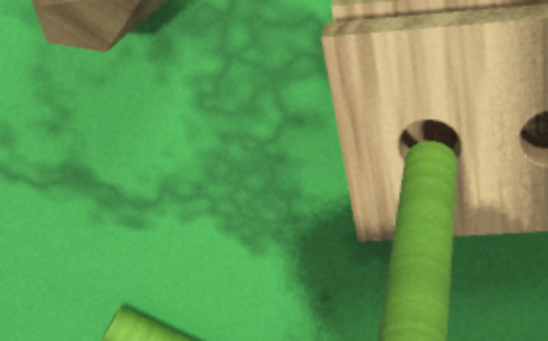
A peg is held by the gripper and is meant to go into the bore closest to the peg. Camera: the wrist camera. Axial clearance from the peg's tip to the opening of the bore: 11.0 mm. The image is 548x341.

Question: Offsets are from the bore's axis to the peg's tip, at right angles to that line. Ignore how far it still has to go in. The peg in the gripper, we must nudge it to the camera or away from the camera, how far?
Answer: Away from the camera, 3 mm.
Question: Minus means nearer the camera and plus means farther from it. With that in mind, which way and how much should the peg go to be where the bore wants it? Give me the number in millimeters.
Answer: +3 mm
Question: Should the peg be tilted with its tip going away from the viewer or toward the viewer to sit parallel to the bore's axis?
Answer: away
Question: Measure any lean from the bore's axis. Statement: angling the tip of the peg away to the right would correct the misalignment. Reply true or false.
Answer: false
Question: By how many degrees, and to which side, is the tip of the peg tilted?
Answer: 2° to the right
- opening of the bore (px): [429, 147]
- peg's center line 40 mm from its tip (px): [415, 311]
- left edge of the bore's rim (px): [398, 146]
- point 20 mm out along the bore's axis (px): [426, 202]
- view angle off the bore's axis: 32°
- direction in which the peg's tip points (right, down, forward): [0.09, -0.60, 0.80]
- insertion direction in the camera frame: [0.05, -0.56, 0.83]
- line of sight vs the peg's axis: 36°
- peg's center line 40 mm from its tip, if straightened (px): [425, 301]
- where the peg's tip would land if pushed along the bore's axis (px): [432, 134]
